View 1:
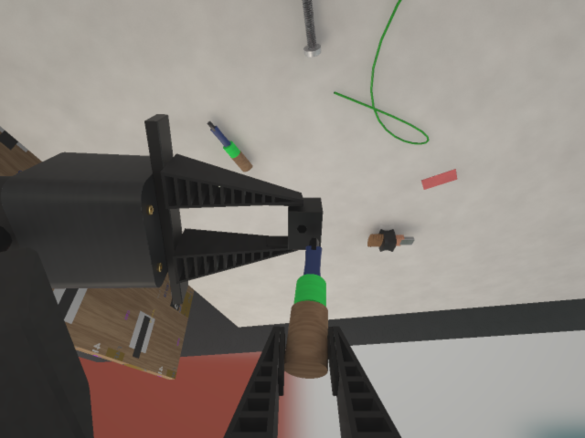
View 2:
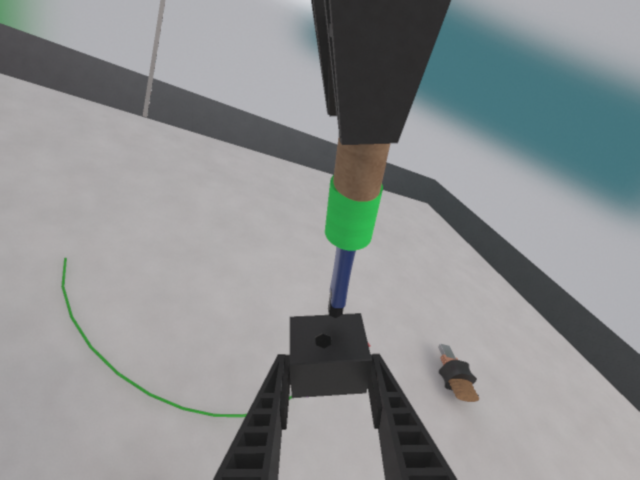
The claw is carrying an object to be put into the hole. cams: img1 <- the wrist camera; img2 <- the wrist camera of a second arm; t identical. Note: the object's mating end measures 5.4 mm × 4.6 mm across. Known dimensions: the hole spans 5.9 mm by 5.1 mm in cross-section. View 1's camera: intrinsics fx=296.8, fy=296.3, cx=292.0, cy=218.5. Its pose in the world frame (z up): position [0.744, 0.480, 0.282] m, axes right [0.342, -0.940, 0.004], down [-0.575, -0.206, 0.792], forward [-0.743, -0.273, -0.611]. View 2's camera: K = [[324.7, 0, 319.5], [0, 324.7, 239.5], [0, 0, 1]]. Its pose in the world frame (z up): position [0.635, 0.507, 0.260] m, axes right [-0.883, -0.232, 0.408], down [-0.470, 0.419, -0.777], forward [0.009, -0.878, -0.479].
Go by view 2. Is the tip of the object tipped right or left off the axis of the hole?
left
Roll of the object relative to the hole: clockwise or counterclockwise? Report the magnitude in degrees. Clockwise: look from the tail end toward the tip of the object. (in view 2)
1° counterclockwise
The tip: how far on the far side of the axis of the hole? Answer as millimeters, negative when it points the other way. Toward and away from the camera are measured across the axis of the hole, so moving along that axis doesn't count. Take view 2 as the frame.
+7.4
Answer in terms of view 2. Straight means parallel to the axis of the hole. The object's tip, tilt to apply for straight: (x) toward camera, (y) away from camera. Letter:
x
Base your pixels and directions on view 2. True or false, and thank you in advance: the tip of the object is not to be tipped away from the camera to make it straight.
True
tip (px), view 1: (314, 241)
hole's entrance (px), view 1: (301, 229)
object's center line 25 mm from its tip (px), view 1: (312, 271)
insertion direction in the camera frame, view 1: [0.02, -0.48, 0.88]
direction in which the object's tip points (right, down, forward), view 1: [0.10, -0.53, 0.84]
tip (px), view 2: (334, 312)
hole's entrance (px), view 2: (323, 340)
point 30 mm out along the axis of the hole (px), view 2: (325, 269)
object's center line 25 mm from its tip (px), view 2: (344, 256)
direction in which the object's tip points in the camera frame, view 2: [-0.08, 0.77, 0.64]
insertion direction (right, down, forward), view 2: [-0.01, 0.82, 0.58]
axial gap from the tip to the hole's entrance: 5.3 mm
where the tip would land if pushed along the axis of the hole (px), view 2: (334, 323)
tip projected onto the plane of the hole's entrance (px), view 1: (313, 235)
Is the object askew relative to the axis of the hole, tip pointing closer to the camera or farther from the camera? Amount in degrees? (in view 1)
3° closer
